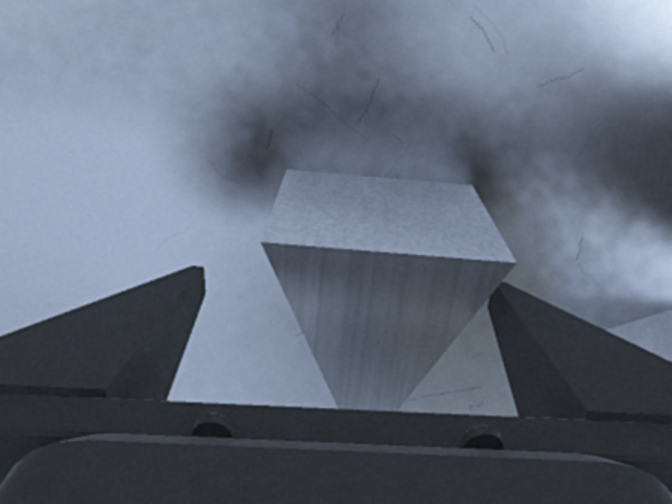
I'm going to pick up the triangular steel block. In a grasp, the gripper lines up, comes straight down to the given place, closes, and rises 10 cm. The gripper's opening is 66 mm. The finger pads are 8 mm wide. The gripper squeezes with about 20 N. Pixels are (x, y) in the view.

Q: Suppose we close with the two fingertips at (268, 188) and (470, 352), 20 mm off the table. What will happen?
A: It's held firmly, and lifts cleanly.
